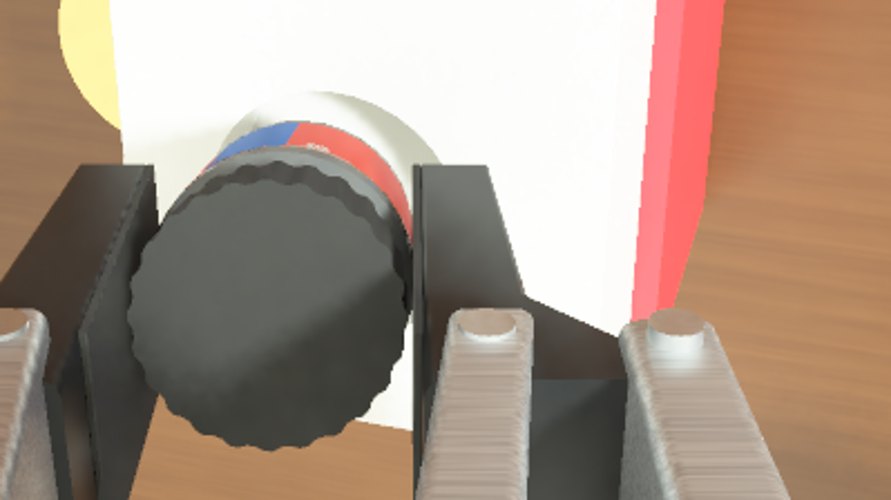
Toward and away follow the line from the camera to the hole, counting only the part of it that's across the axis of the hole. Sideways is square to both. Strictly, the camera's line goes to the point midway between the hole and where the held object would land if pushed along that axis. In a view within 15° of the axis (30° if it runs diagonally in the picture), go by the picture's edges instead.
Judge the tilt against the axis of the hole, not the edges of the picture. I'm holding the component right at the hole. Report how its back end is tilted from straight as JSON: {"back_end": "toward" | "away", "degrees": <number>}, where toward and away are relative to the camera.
{"back_end": "toward", "degrees": 23}
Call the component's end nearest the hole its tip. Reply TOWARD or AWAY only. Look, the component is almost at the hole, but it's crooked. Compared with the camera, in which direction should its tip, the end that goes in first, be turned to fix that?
TOWARD
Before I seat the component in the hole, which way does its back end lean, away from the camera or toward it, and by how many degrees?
Toward the camera, by 23 degrees.
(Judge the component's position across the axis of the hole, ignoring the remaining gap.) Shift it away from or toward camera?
Away
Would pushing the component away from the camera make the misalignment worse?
No
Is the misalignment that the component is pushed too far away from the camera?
No
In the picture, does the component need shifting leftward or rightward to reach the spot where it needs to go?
It needs shifting rightward.
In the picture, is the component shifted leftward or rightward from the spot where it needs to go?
It's shifted leftward.
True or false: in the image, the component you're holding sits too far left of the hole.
True
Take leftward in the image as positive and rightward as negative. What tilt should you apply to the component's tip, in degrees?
-4°
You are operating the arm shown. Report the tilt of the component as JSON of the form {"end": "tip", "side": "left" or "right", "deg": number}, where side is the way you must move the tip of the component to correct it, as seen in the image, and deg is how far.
{"end": "tip", "side": "right", "deg": 4}
